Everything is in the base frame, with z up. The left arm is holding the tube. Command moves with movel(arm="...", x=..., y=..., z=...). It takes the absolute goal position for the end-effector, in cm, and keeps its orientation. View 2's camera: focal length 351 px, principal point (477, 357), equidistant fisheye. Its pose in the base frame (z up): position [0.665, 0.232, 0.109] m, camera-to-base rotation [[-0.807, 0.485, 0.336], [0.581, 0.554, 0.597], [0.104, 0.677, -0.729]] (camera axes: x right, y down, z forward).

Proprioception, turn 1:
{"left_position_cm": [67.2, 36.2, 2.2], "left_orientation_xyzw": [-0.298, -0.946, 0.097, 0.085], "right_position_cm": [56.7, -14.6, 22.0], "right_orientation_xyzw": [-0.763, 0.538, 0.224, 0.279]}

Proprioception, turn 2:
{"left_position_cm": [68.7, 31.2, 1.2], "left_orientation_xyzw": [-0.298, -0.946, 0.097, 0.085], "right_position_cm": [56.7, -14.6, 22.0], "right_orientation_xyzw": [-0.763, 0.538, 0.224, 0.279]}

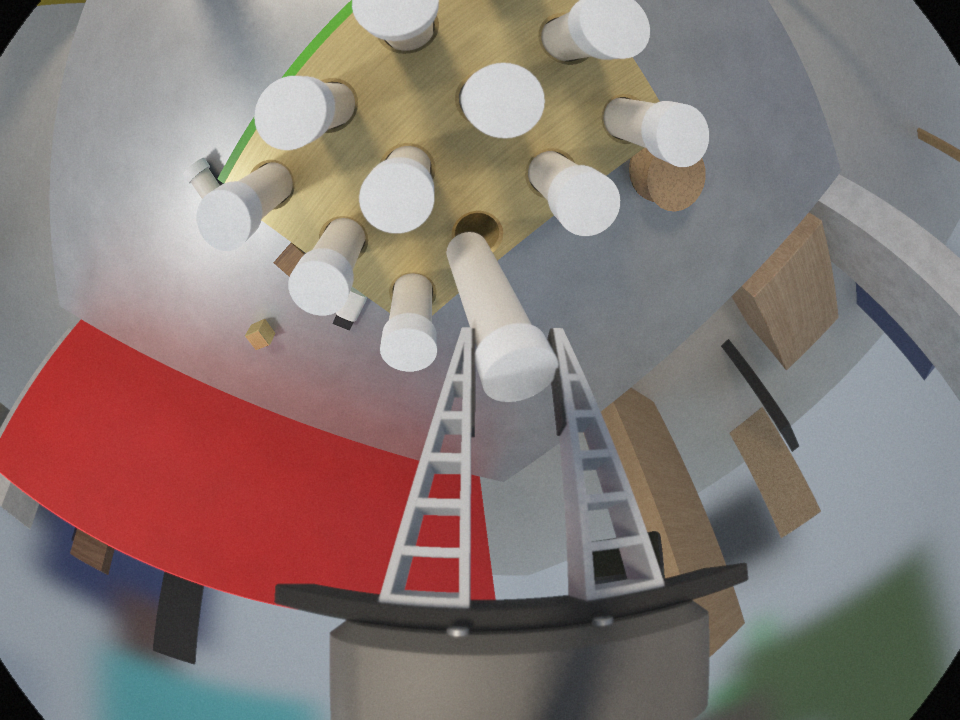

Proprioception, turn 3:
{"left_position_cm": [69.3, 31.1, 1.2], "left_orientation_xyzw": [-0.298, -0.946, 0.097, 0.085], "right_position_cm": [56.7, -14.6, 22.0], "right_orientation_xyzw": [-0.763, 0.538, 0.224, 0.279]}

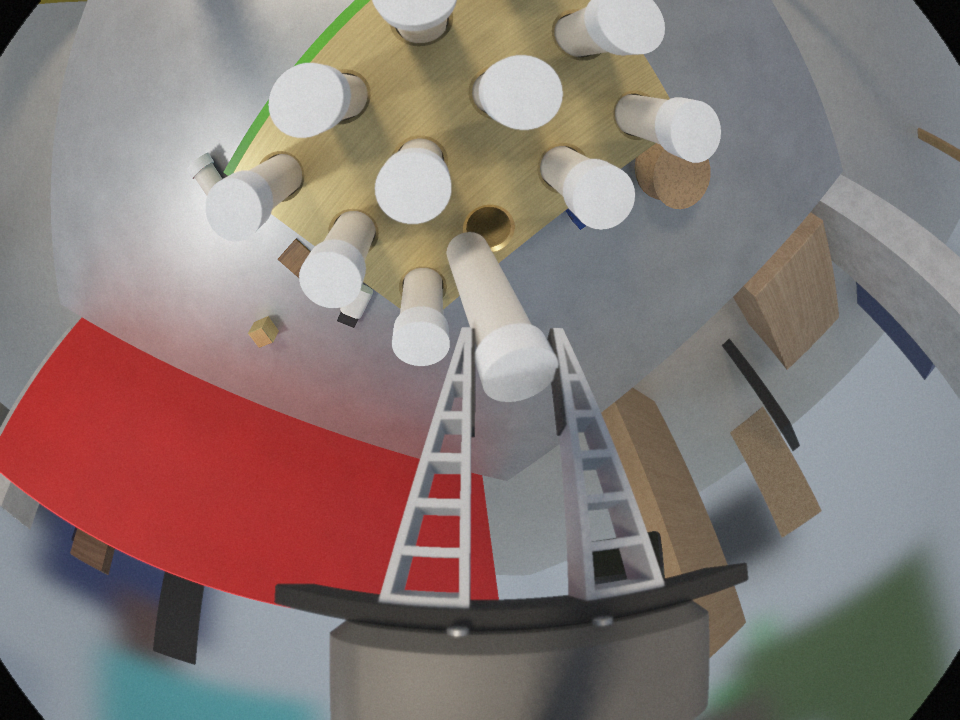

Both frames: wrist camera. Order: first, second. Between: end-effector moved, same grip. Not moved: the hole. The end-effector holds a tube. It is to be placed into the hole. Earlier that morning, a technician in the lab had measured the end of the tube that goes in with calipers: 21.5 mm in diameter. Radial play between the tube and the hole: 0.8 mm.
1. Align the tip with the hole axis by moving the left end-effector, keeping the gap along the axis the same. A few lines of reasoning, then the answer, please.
Now at [69.3, 31.1, 1.2]
Move by [-1.5, -0.1, 0.0]
x: 69.3 - 1.5 = 67.8
y: 31.1 - 0.1 = 31.0
z: 1.2 + 0.0 = 1.2
Answer: movel(arm="left", x=67.8, y=31.0, z=1.2)

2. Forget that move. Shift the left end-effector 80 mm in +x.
movel(arm="left", x=77.3, y=31.1, z=1.2)
